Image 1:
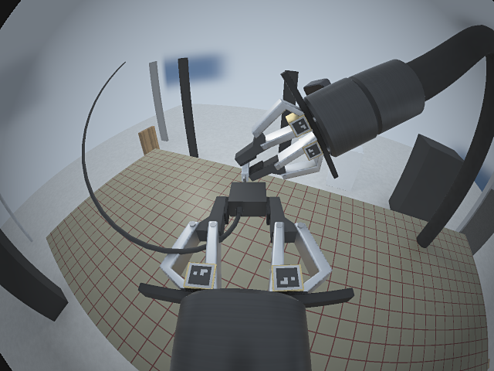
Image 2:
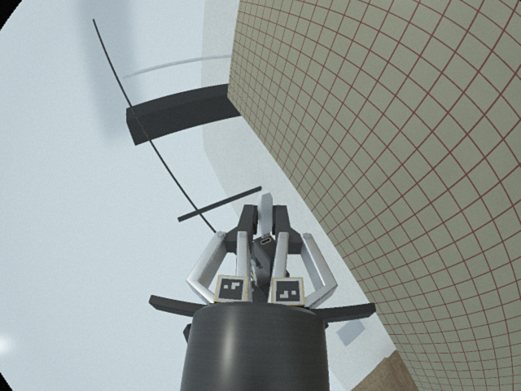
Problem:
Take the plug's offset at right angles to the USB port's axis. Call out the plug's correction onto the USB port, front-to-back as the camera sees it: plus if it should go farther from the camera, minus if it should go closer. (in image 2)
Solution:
+2 mm

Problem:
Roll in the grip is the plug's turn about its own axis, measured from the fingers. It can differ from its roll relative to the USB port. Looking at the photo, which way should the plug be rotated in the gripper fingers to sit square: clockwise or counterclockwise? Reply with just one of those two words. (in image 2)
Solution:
clockwise

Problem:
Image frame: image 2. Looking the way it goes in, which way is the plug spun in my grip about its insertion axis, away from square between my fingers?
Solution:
Counterclockwise
